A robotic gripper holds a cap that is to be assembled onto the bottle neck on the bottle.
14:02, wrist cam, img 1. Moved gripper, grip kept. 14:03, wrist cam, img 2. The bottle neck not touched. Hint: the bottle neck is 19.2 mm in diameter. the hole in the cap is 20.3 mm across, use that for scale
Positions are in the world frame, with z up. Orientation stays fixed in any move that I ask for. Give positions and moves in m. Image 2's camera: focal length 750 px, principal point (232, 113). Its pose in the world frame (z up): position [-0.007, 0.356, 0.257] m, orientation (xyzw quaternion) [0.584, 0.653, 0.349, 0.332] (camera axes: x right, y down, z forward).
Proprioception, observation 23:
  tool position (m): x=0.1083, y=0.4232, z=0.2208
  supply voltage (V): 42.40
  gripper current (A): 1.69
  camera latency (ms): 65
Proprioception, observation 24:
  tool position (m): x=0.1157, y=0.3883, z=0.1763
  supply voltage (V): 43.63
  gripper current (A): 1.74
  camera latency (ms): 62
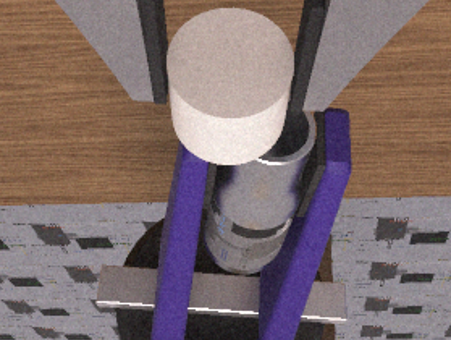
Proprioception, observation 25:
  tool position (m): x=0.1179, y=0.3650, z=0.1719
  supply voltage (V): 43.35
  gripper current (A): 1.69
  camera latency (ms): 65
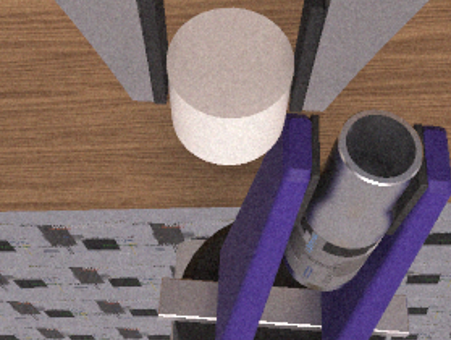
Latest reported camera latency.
65 ms
